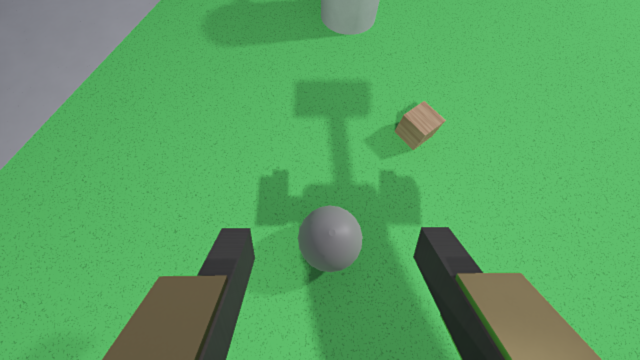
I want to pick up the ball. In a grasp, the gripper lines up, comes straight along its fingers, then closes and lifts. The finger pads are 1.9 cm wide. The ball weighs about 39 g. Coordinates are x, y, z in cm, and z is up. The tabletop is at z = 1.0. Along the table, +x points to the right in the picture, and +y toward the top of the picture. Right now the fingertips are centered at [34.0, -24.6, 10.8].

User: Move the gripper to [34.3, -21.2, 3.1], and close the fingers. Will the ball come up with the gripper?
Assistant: Yes.

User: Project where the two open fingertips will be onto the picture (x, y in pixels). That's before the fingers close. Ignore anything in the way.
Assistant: [282, 212] and [376, 211]

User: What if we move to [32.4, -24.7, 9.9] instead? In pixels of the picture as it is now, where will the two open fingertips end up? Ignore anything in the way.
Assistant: [224, 247] and [378, 246]

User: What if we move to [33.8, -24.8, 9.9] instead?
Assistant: [253, 247] and [405, 246]
